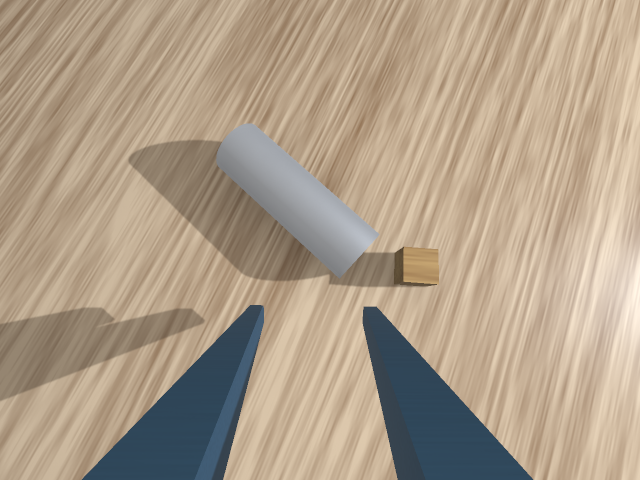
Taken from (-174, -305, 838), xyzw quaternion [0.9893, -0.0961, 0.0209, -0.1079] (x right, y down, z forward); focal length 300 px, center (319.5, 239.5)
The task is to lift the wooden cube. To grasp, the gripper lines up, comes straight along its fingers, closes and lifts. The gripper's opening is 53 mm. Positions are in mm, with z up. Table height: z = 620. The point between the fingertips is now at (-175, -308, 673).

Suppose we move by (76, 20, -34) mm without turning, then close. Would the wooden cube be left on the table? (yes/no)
no

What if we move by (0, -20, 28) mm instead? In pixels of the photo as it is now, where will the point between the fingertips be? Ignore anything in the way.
(322, 362)

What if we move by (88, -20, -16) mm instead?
(465, 317)
